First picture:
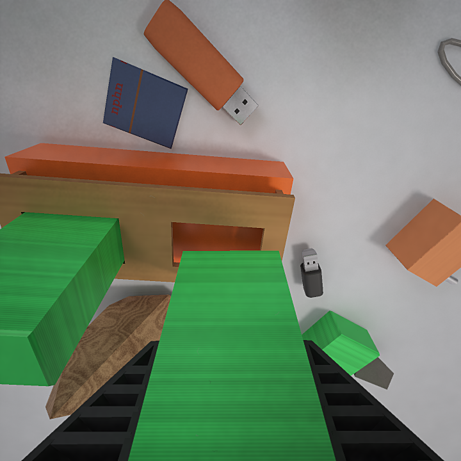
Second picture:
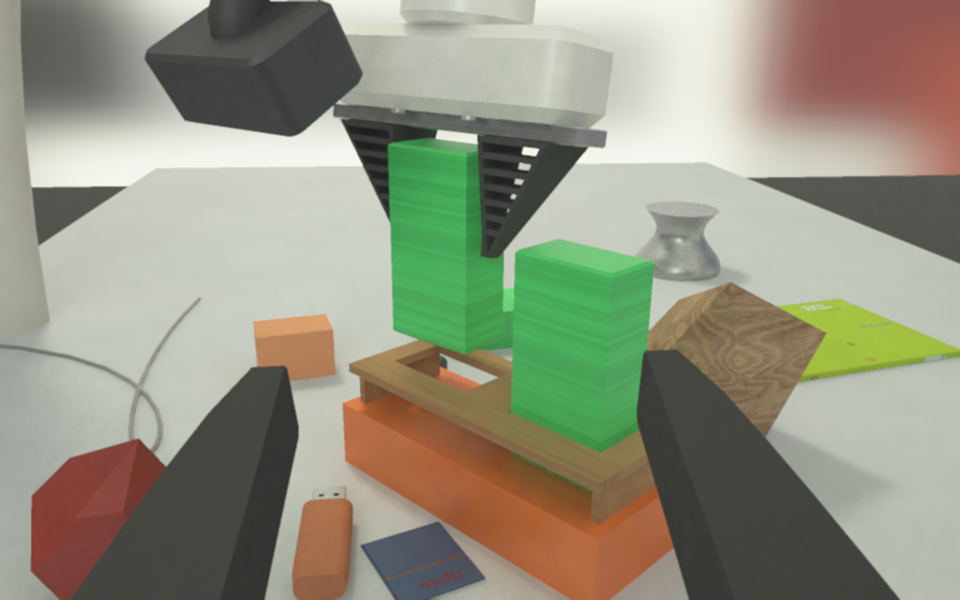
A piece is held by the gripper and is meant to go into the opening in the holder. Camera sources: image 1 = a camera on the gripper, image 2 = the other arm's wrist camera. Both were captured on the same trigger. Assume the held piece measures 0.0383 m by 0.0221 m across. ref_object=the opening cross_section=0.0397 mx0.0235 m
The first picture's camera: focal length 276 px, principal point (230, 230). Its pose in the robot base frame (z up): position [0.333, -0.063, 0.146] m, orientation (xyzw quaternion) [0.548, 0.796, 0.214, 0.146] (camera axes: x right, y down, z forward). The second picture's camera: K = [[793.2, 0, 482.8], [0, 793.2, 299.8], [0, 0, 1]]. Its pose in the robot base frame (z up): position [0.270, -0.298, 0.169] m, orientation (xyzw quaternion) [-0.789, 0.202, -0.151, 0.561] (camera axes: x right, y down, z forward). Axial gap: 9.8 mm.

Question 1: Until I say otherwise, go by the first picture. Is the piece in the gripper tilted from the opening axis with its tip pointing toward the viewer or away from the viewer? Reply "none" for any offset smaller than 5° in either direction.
none
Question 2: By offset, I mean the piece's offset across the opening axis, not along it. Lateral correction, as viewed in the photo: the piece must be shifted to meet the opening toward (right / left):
Left
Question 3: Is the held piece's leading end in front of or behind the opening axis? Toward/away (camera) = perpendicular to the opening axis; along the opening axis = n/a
behind
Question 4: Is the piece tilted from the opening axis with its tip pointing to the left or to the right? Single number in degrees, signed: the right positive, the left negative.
0
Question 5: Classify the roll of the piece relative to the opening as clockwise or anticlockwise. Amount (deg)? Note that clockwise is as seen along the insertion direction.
anticlockwise, 5°
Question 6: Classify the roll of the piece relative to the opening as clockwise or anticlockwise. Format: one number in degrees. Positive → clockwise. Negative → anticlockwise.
-5
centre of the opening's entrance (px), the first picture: (216, 248)
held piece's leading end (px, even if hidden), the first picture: (230, 271)
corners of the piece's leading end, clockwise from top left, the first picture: (185, 251), (275, 251), (272, 289), (189, 289)
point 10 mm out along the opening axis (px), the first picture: (215, 261)
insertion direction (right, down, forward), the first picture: [0.00, -0.50, 0.87]
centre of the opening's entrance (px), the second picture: (450, 366)
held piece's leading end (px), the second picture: (447, 336)
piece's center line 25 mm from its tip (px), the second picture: (446, 275)
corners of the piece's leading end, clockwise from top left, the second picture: (396, 331), (431, 318), (498, 340), (465, 355)
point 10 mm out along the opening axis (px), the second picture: (450, 343)
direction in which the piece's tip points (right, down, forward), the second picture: [-0.01, 0.95, 0.32]
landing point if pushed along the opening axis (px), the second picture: (447, 358)
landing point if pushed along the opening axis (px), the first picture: (230, 257)
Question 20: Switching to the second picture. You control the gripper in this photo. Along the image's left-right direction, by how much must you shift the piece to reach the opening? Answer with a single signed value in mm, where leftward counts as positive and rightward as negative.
-1.2 mm
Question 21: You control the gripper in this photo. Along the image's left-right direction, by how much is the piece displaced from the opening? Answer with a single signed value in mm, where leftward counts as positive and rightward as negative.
+1.2 mm
